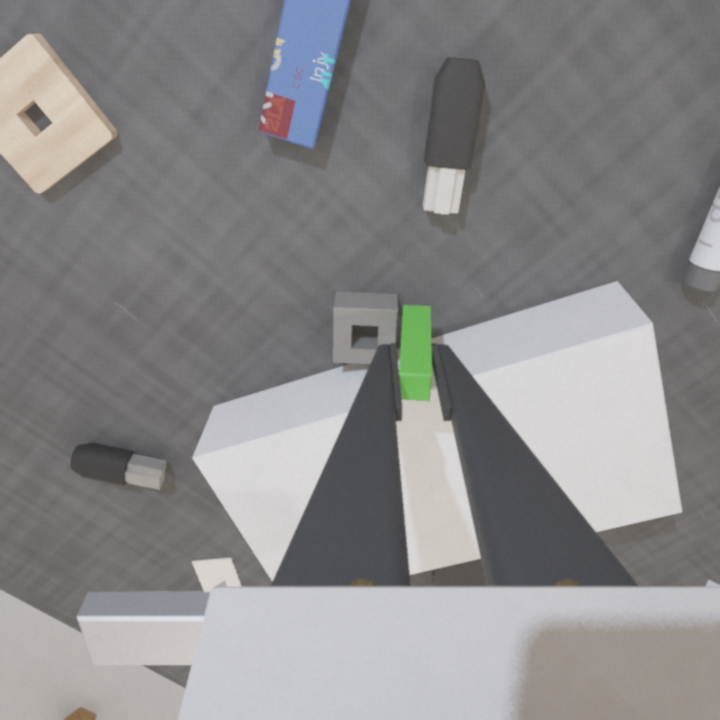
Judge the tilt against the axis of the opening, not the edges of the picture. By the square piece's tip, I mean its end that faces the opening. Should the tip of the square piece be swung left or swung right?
It should be swung left.
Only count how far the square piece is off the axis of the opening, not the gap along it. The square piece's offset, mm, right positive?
19.2 mm
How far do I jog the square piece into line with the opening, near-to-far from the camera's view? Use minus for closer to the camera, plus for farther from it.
+8.1 mm
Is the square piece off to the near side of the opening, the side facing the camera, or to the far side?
near
